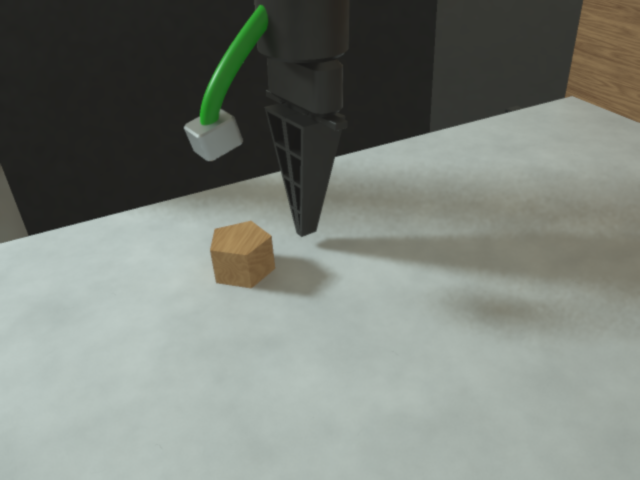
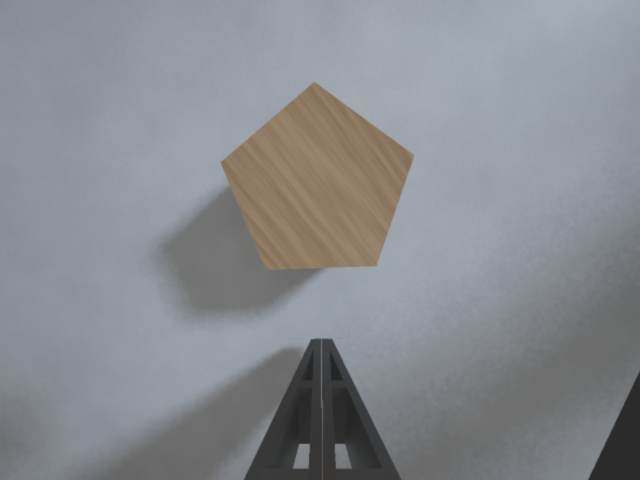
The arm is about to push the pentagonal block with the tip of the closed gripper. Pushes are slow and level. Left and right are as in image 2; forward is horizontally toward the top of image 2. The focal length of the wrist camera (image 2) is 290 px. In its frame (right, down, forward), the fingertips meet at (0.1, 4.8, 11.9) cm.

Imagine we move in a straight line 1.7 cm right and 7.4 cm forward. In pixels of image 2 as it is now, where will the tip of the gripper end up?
(369, 169)

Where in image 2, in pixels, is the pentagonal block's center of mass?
(318, 188)

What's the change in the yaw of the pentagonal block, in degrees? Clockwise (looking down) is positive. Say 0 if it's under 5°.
-35

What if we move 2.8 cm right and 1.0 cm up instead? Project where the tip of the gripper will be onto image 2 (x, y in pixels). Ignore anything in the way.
(397, 373)

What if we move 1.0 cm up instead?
(321, 371)
